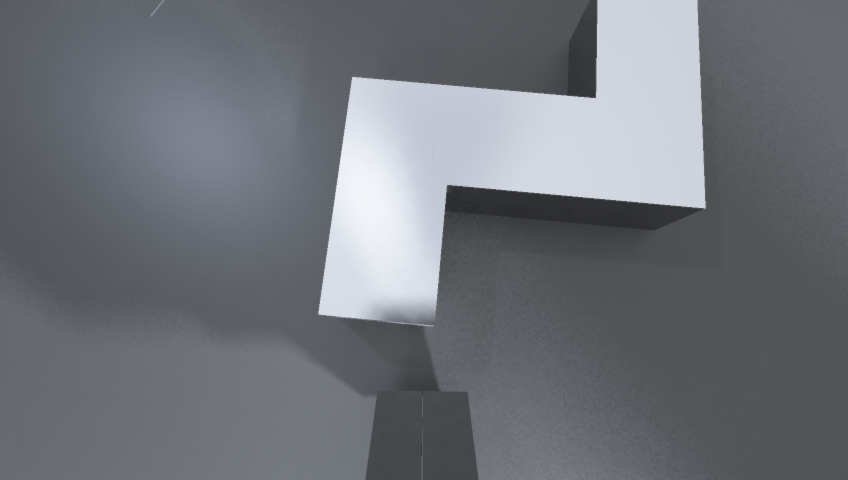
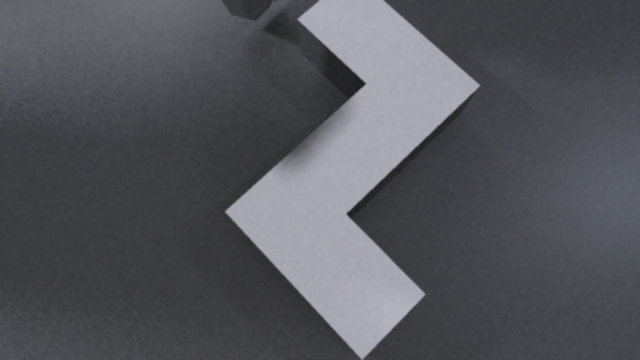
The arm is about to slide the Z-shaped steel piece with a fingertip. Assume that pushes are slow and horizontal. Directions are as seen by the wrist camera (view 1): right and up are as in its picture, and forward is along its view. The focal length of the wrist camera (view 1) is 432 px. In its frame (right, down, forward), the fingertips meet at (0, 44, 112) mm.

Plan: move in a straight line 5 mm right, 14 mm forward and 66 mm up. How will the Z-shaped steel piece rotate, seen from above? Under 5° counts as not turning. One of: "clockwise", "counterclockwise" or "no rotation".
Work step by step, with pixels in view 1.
The push goes from (422, 410) to (438, 166).
In view 1, it goes mostly up.
The center of mass is at (513, 158).
The push's line passes left of the center of mass.
Pushing up, left of the center of mass, turns it clockwise.
Answer: clockwise

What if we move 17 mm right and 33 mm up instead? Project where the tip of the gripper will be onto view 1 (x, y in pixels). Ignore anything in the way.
(486, 283)
